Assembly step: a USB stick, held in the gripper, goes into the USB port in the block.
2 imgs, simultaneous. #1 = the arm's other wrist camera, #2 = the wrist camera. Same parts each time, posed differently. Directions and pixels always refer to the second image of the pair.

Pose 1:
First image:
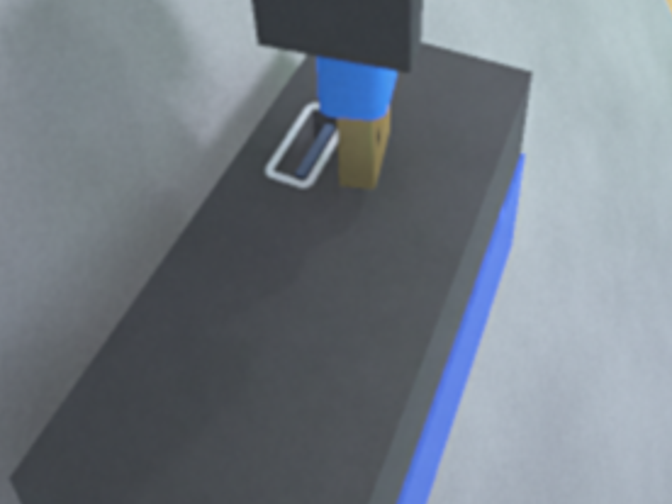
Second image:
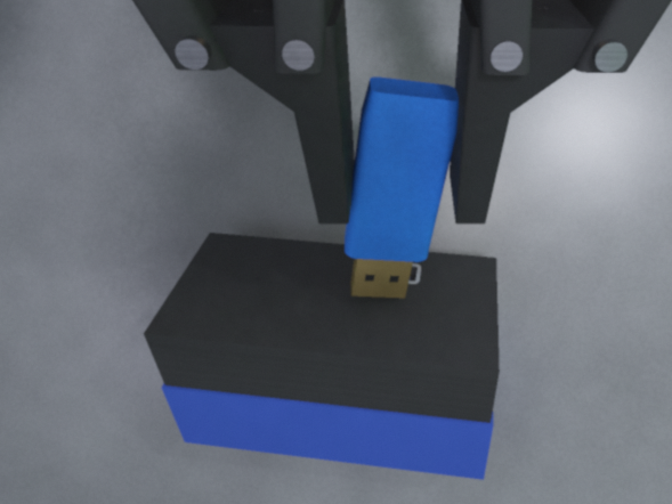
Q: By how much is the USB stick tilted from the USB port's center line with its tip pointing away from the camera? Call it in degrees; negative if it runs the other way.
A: -3
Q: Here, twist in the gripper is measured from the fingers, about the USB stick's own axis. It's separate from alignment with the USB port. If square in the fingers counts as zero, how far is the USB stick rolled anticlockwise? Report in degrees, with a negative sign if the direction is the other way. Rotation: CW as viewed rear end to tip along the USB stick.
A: 6

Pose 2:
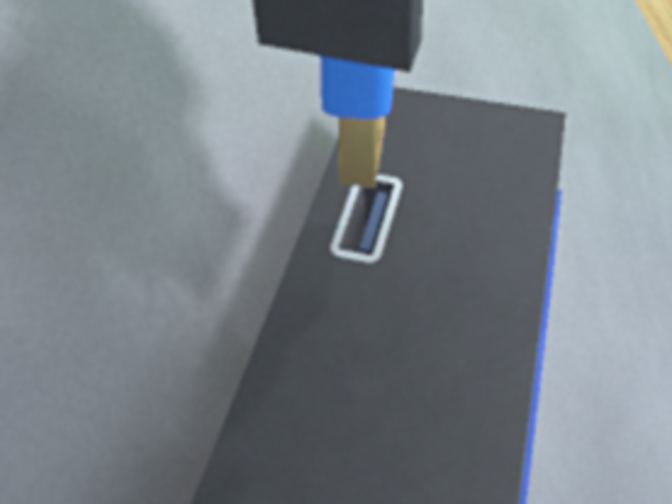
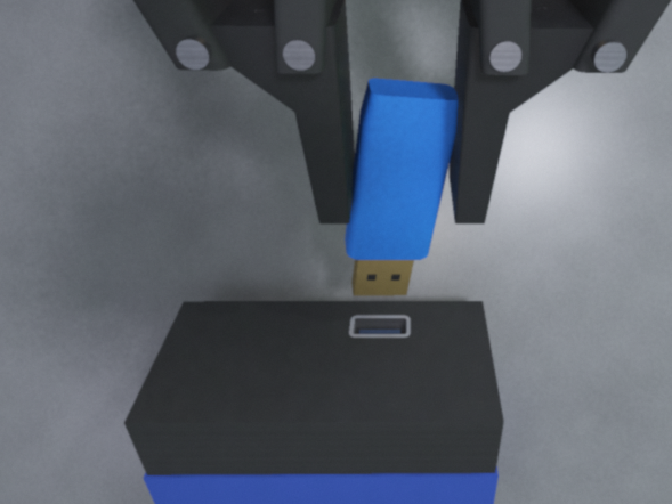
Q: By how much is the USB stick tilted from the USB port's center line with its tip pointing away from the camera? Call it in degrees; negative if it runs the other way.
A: 1
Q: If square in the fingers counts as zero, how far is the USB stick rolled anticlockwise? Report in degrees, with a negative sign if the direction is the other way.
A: 9

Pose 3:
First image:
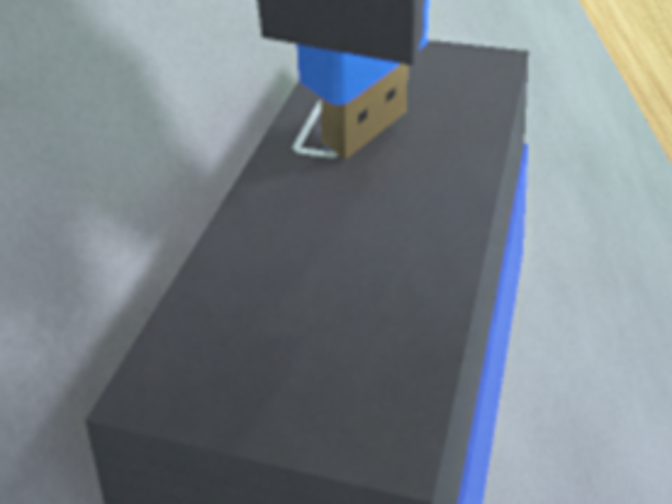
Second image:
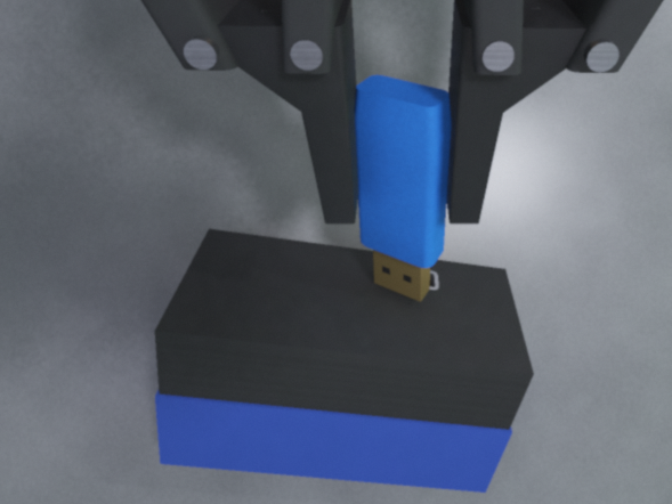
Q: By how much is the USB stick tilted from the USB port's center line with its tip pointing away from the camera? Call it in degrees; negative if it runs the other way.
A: 6
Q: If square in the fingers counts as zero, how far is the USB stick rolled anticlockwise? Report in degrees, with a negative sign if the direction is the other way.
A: -29
